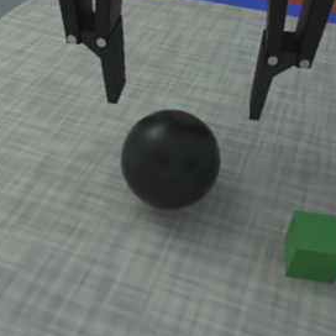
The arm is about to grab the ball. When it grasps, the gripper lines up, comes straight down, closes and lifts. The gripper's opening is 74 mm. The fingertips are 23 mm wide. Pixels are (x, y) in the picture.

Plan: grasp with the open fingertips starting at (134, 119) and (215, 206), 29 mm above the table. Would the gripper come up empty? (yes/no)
no
